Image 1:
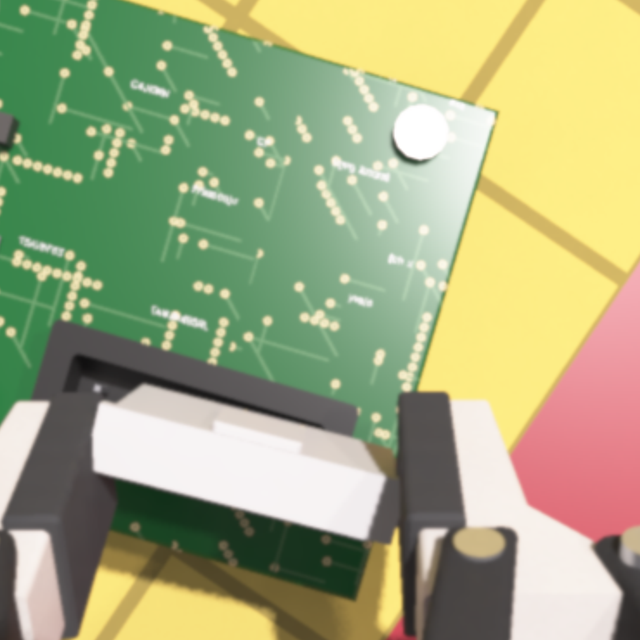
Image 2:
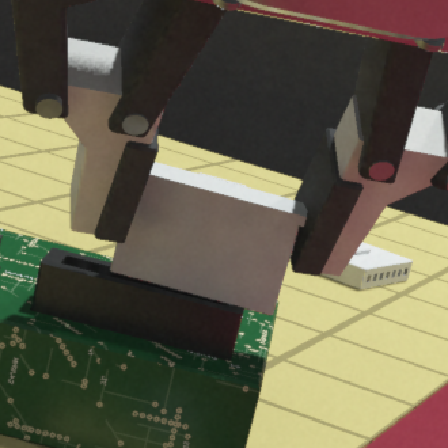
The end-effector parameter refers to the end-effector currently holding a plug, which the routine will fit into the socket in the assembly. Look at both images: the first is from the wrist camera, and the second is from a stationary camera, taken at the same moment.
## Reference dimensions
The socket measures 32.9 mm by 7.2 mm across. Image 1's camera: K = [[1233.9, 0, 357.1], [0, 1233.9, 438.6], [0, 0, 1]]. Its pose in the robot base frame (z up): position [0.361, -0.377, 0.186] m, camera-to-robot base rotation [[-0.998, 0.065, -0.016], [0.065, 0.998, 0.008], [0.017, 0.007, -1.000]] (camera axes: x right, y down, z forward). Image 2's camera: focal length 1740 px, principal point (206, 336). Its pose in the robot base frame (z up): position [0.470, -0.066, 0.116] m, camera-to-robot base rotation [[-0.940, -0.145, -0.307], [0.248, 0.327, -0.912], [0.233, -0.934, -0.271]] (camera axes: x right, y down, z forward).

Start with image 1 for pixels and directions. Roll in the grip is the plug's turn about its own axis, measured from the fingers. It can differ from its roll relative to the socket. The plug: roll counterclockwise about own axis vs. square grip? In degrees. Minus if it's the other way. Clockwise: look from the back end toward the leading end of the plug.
-15

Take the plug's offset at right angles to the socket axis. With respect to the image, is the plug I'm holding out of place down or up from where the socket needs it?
down

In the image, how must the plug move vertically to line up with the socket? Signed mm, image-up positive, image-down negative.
+3.2 mm

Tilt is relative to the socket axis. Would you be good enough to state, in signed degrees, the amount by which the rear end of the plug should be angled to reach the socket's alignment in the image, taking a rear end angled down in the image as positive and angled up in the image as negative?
-9°

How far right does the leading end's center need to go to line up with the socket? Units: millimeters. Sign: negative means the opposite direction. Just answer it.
-8.7

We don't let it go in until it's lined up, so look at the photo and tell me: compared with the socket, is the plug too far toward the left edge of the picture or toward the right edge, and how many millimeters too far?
Toward the right edge, 8.7 mm

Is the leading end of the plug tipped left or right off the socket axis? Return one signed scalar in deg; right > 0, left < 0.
1
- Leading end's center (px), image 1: (261, 442)
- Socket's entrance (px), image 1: (192, 416)
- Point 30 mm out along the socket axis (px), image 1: (157, 413)
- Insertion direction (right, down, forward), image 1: [-0.02, -0.01, 1.00]
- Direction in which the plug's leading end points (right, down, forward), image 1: [0.00, -0.17, 0.99]
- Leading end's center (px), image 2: (192, 287)
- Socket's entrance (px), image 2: (145, 280)
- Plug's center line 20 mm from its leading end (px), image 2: (218, 193)
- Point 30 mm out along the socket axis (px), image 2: (180, 130)
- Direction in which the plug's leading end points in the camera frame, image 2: [-0.25, 0.87, 0.42]
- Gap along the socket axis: 1.0 mm
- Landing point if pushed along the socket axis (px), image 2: (191, 292)
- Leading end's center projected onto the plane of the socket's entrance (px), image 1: (262, 441)
